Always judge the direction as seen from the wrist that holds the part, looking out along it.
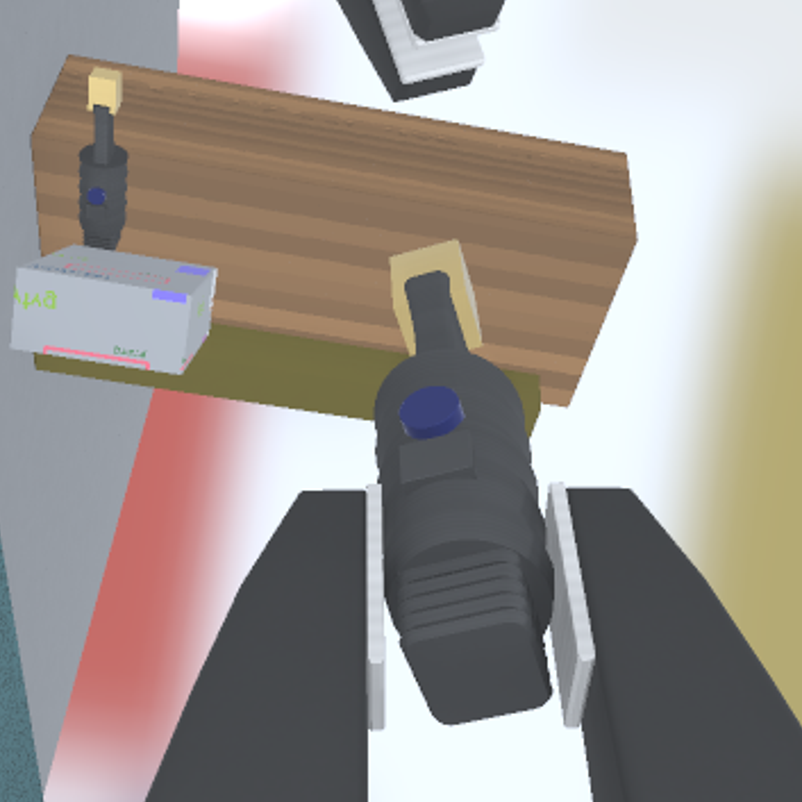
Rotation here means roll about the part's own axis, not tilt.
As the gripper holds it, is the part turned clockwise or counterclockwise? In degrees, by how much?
Counterclockwise, 17°
